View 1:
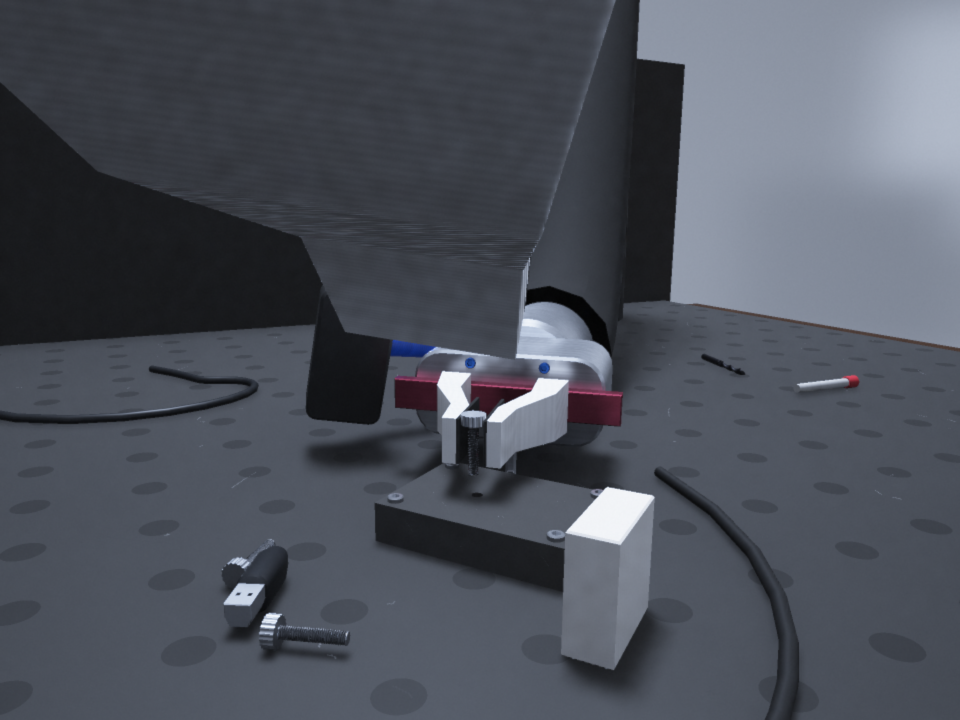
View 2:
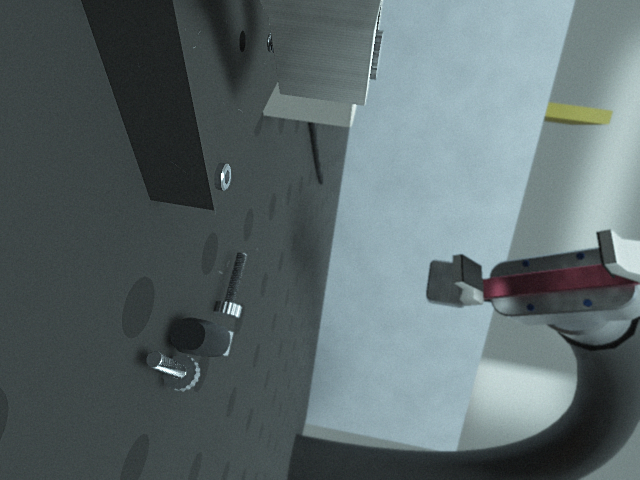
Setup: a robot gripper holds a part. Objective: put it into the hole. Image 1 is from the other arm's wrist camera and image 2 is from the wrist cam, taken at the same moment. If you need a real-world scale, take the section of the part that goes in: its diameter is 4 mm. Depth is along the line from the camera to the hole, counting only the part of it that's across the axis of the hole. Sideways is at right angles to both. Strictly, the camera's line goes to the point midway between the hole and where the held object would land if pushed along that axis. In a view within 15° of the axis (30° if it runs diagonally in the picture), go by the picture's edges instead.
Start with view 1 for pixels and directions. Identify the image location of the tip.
[473, 474]
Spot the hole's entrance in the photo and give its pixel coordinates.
[476, 494]
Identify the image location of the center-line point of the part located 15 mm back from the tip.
[473, 436]
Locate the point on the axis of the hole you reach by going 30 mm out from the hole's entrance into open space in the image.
[477, 418]
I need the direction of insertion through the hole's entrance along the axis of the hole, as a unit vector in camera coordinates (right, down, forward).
[-0.01, 0.98, 0.21]
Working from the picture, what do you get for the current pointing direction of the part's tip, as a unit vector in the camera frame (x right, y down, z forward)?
[0.00, 0.98, 0.20]
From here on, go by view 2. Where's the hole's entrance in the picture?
[242, 41]
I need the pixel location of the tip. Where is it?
[269, 42]
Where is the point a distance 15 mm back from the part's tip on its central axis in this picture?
[337, 50]
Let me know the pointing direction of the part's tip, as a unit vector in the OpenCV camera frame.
[-0.98, -0.16, 0.10]
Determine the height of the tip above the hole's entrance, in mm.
7
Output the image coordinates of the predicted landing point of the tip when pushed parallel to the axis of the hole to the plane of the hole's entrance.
[238, 38]
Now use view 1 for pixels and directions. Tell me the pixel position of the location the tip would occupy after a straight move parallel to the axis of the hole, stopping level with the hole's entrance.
[473, 492]
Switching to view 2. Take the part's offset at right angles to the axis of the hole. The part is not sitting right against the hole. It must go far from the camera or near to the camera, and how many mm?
Far from the camera, by 3 mm.
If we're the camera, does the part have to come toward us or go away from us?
away from us
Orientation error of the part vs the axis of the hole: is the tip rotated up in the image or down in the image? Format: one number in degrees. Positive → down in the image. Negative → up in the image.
0
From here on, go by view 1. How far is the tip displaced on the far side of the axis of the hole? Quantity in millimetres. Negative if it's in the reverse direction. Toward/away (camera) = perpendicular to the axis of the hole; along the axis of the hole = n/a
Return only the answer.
3
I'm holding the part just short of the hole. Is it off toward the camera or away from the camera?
It's off away from the camera.
